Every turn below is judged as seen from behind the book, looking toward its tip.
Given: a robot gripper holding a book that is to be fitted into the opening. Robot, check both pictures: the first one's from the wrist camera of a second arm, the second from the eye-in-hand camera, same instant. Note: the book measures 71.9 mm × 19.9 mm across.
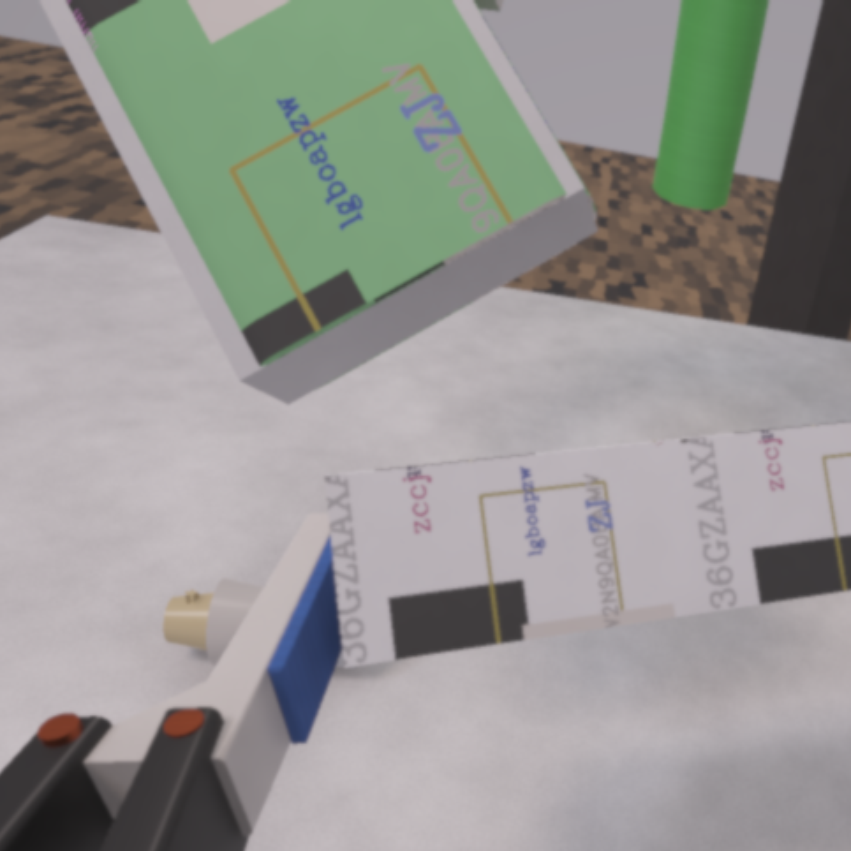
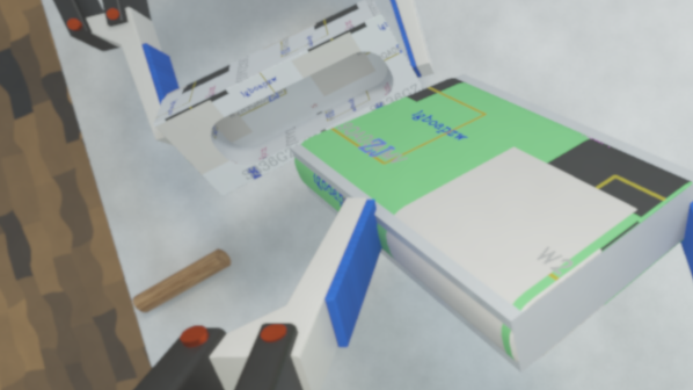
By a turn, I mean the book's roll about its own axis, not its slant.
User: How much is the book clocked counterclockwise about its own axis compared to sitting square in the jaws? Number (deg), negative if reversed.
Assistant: 8
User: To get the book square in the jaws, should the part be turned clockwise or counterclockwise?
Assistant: Clockwise
